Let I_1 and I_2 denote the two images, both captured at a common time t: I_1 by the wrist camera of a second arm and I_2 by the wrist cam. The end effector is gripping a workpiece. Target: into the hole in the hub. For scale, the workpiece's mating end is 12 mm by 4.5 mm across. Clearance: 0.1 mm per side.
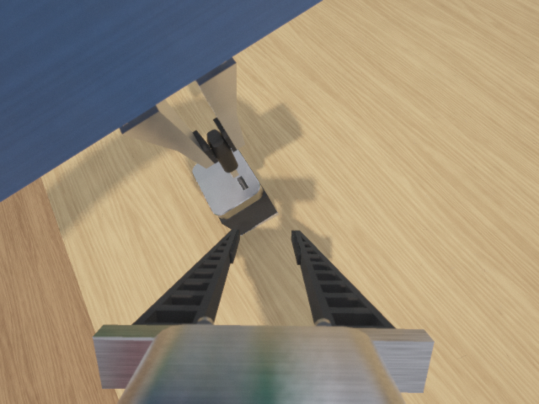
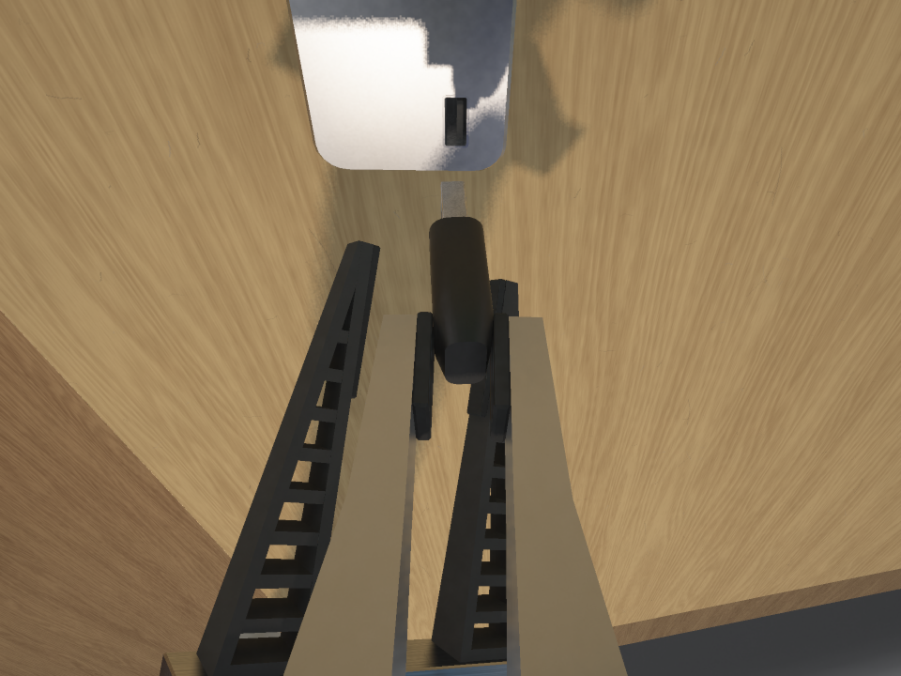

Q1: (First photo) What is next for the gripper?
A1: Swing the workpiece's rear end 4° left and 2° toward the bottom of the picture, pivoting on its leading end. Move the workpiece 1 mm toward the top of the picture. Then push it straight in.
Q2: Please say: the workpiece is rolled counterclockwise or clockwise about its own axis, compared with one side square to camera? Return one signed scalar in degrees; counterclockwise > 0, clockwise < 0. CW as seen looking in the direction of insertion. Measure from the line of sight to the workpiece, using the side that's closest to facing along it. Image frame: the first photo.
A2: +2
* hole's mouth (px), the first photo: (242, 183)
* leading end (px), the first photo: (232, 170)
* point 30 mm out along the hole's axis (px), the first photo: (230, 166)
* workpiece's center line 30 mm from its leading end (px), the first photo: (219, 146)
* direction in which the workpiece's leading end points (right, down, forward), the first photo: [0.12, 0.34, 0.93]
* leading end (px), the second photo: (452, 204)
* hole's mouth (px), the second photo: (455, 122)
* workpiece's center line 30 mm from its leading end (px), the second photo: (462, 325)
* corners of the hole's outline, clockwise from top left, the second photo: (444, 97), (467, 97), (466, 146), (445, 145)
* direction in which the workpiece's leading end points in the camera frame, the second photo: [-0.06, -0.79, 0.61]
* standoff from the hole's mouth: 26 mm
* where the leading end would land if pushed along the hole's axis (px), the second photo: (455, 125)
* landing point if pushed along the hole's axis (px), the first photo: (242, 183)
